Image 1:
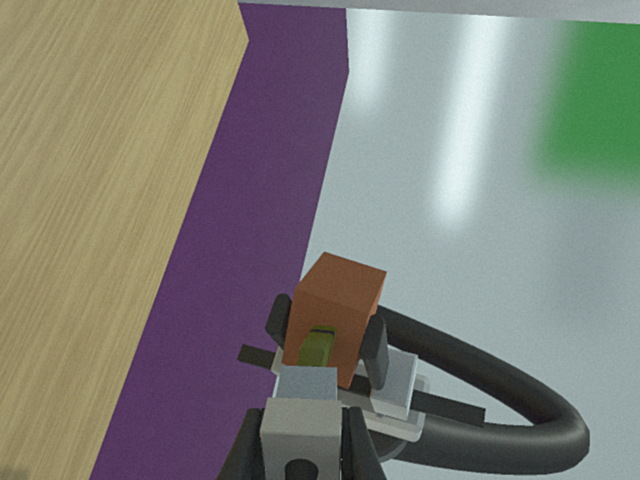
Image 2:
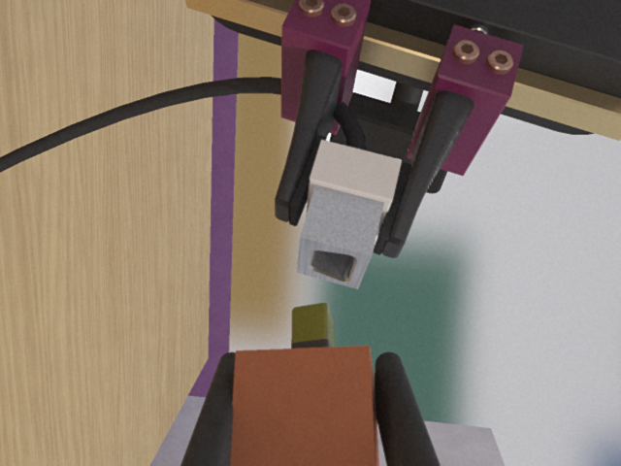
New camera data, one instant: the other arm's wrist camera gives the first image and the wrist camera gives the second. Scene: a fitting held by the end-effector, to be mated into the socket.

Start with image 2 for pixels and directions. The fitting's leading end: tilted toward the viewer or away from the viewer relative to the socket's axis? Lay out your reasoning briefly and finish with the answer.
If it were straight, the fitting would be seen about 74° from end-on
It's seen about 71° from end-on
Its back end leans 74 - 71 = 3° toward the viewer, so its leading end points away from the viewer
Final answer: Away

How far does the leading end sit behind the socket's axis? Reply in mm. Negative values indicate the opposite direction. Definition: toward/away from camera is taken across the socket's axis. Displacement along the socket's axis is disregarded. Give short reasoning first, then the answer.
Image 2: leading end at (312, 313), socket at (331, 265)
Image 1: leading end at (309, 362), socket at (310, 395)
Let g be the gap along the axis, d the offset away from image 2's camera, and s the offset to the right in image 2
s ≈ -1.1 mm
In image 2 it looks 11.4 mm out along the axis: 0.93 g + 0.37 d = 11.4
In image 1 it looks 9.6 mm out along the axis: 0.71 g + 0.7 d + 0.09 s = 9.6
Solving: g = 11.3 mm, d = 2.4 mm
Final answer: +2.4

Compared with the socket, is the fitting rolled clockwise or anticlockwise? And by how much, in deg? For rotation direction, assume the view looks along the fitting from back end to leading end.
Anticlockwise, 11 degrees

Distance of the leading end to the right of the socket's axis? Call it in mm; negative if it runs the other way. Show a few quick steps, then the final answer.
Leading end at (312, 313), socket at (331, 265)
Gap along the axis ≈ 11.3 mm
Pushed straight in, it lands at (325, 267)
Its miss has a component of 4.8 px to the left
Scale that way ≈ 4.4 px/mm
Offset = 4.8 / 4.4 = 1.1 mm
Final answer: -1.1
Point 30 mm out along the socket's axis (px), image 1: (317, 331)
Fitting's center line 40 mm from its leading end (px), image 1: (344, 299)
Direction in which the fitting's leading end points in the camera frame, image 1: [-0.33, 0.37, -0.87]
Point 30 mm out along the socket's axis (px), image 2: (295, 397)
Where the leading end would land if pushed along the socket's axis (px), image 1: (306, 389)
